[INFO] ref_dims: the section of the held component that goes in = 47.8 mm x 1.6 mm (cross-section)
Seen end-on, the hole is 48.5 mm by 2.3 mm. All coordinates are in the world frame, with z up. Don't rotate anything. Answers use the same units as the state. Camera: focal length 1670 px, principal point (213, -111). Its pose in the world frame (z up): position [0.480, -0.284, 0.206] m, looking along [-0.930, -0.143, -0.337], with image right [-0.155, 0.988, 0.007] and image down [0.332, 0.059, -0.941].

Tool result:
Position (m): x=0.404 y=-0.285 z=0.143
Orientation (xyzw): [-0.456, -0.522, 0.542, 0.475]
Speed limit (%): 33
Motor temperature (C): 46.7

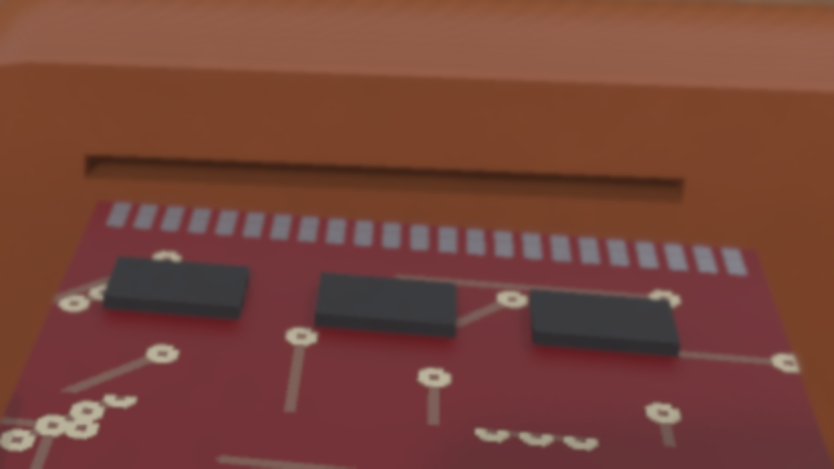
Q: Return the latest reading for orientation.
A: [-0.456, -0.522, 0.542, 0.475]

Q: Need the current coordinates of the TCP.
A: x=0.404 y=-0.285 z=0.143

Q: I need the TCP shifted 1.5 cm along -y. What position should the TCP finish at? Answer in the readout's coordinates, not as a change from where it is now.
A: x=0.404 y=-0.300 z=0.143
